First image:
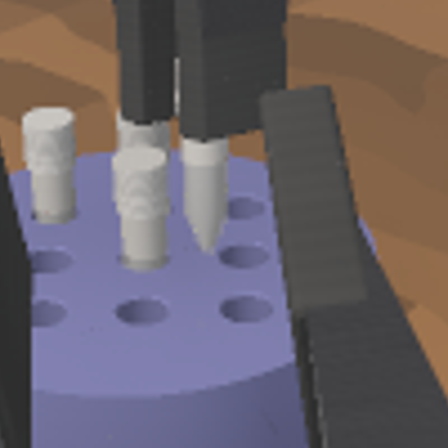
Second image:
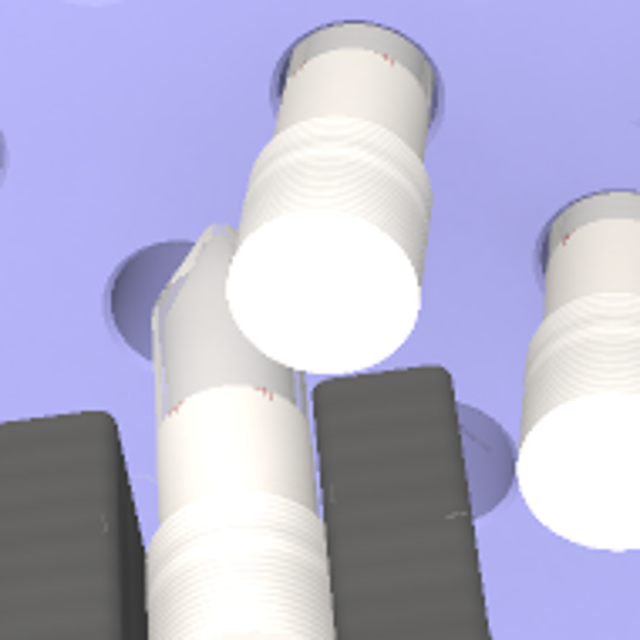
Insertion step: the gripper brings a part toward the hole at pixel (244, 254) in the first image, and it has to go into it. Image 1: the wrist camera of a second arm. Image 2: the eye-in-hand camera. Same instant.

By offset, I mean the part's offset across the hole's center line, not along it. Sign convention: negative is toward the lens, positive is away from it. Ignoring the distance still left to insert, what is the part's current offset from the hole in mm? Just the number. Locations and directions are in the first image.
-1.5

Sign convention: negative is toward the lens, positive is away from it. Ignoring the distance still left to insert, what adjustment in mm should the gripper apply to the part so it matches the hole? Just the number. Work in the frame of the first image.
1.5

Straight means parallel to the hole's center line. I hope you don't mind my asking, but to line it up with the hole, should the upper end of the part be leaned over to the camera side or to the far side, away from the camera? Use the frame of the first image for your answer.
Camera side

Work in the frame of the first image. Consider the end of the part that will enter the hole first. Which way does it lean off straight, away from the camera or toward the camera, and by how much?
Toward the camera, 12°
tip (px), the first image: (208,252)
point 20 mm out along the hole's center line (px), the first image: (240,157)
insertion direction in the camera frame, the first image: [0.07, 0.94, 0.34]
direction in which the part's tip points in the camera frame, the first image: [0.05, 0.99, 0.15]
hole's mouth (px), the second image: (185,312)
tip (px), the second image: (220,237)
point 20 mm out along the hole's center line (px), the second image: (136,515)
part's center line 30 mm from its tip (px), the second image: (245,612)
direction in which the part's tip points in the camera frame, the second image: [-0.01, -0.59, 0.81]
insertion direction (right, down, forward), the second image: [0.16, -0.49, 0.86]
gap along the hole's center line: 1.6 mm
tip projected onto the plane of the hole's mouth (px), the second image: (223,222)
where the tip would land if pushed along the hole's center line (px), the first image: (208,259)
